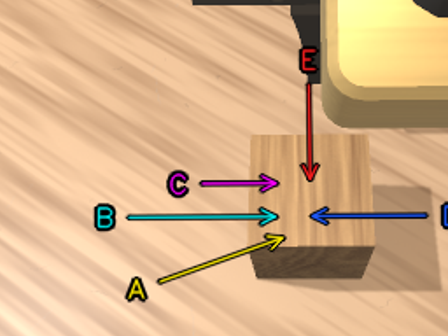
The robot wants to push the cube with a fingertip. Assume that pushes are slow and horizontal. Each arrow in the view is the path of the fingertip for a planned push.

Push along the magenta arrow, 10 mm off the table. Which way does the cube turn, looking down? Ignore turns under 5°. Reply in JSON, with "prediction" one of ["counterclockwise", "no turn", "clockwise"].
{"prediction": "clockwise"}
